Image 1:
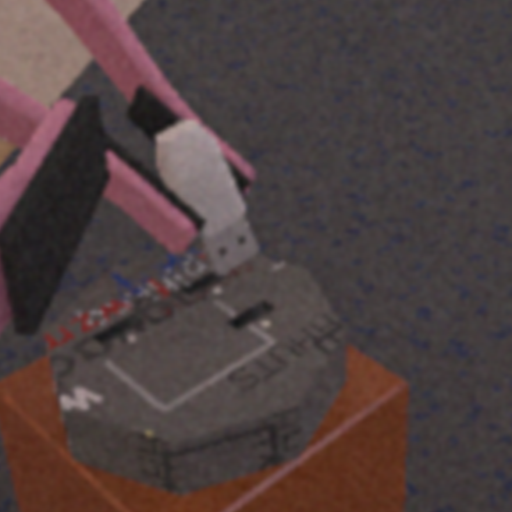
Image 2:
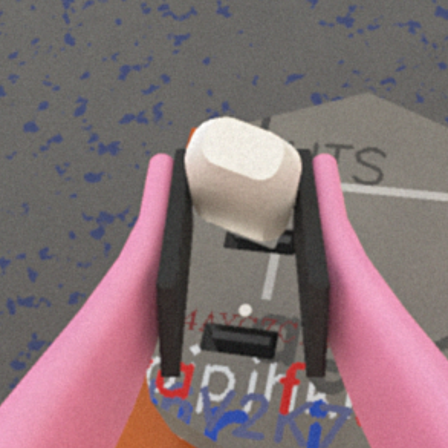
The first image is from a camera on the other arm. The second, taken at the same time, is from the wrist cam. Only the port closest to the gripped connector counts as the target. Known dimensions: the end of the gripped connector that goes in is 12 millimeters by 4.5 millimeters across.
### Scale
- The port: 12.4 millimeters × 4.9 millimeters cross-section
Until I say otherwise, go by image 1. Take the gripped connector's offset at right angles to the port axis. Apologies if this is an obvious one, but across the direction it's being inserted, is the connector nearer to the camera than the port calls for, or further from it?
further
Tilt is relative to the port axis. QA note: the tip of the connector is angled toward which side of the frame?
Right
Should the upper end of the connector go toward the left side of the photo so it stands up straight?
No
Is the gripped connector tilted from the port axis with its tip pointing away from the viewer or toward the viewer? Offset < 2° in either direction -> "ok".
toward
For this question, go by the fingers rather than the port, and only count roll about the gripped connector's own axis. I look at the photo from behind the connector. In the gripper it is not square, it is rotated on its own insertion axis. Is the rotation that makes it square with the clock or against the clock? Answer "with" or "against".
against
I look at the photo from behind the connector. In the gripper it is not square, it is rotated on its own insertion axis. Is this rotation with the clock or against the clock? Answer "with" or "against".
with
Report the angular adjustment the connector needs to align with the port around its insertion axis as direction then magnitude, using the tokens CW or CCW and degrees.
CCW 11
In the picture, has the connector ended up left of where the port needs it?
Yes
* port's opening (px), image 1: [251, 314]
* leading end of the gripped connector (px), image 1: [236, 261]
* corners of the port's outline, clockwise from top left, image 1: [225, 321], [264, 299], [276, 307], [238, 330]
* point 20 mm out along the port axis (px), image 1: [247, 249]
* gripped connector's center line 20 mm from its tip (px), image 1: [205, 194]
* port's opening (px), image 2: [260, 239]
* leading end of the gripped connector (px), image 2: [243, 222]
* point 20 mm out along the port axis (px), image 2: [243, 177]
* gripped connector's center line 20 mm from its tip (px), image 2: [243, 188]
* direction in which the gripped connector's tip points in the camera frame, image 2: [0.00, 0.24, 0.97]
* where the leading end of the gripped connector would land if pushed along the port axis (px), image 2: [255, 263]
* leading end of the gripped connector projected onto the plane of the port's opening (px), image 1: [239, 306]
